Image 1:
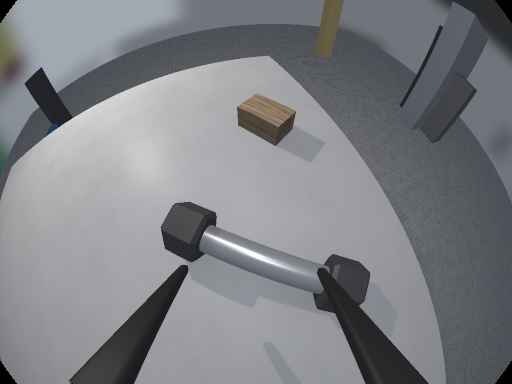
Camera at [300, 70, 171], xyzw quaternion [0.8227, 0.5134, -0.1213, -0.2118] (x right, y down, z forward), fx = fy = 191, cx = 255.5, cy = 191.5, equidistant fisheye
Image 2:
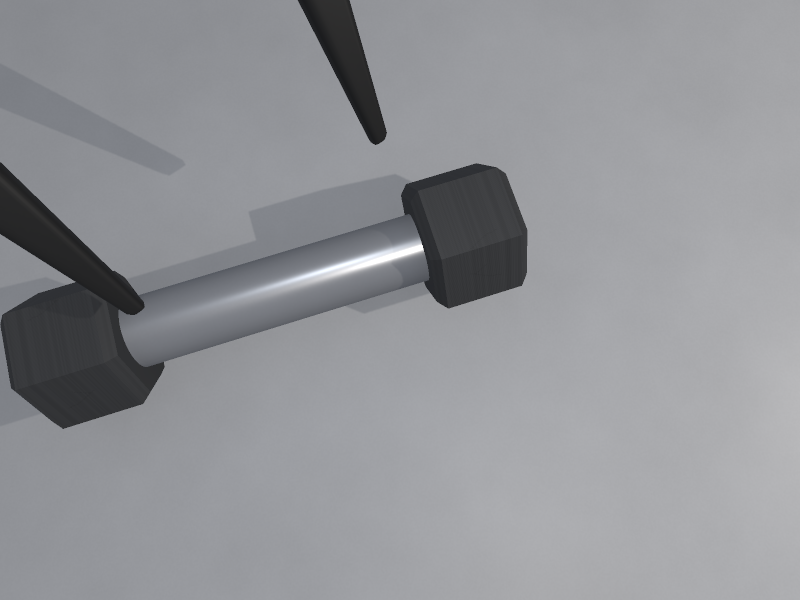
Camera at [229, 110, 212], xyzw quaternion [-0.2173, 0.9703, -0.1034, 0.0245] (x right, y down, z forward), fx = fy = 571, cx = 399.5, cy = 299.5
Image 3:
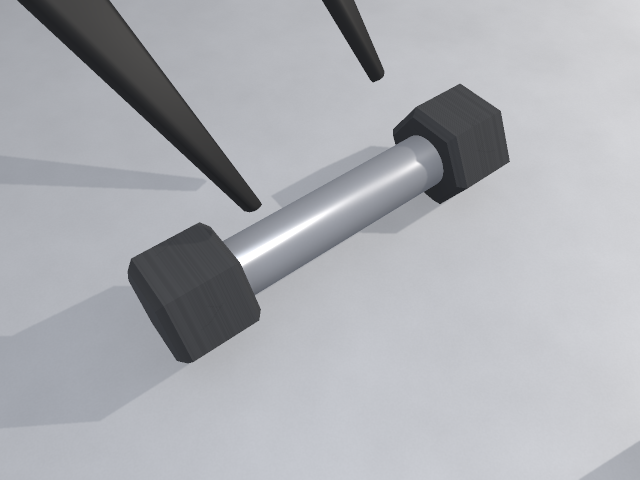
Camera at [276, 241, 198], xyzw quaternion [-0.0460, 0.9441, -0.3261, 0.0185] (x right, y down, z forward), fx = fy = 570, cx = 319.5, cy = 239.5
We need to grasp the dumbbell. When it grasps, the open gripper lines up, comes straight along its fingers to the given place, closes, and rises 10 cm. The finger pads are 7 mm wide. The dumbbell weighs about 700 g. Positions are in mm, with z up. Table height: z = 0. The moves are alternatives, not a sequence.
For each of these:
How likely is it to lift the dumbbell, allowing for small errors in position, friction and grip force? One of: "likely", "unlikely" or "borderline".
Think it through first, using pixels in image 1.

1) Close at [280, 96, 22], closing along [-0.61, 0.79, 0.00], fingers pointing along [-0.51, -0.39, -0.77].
Open fingertips: [248, 296] and [290, 206]
Their height above the table: 22 mm
Way in: clear.
The fingers overlap it by 17 mm from their tips.
Width at the pads: 23 mm
Once gripped, the pads press on it about 5° from head-on.
Weight: about 700 g
Center of mass: [264, 261]
The pads can hold that.
Answer: likely

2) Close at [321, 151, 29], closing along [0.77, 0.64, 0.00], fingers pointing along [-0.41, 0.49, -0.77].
Open fingertips: [309, 240] and [391, 270]
Their height above the table: 29 mm
Way in: clear.
The fingers overlap it by 19 mm from their tips.
They meet a corner or a slope.
That's too steep for friction to hold.
Answer: unlikely
